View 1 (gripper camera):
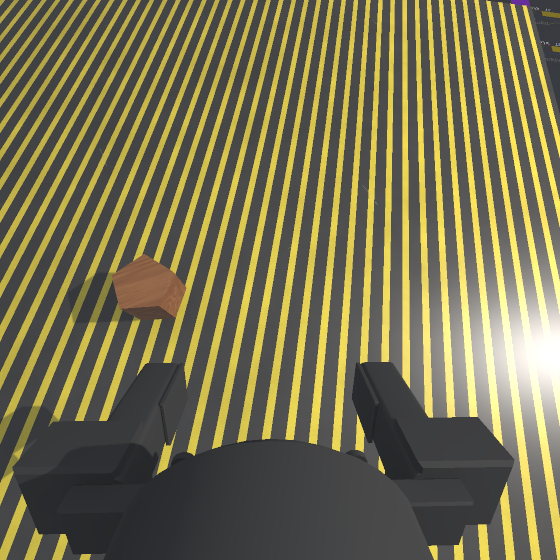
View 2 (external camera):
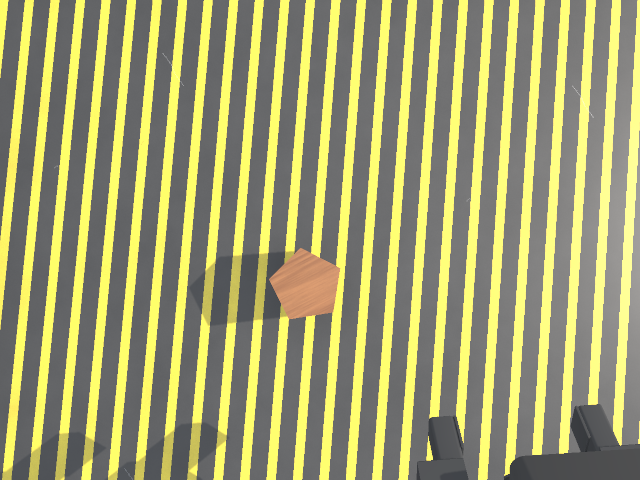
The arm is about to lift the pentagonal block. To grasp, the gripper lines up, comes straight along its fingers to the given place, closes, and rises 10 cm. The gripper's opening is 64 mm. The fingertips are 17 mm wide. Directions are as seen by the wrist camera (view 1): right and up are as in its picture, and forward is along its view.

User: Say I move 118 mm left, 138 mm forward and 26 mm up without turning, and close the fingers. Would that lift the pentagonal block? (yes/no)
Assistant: yes
